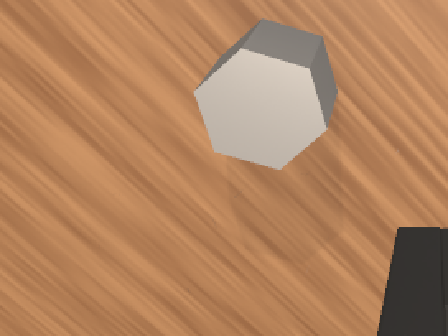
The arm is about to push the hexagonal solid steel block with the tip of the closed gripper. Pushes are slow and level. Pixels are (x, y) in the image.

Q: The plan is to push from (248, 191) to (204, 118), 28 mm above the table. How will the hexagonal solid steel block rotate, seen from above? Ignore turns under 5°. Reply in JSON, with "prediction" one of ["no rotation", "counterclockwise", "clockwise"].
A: {"prediction": "clockwise"}
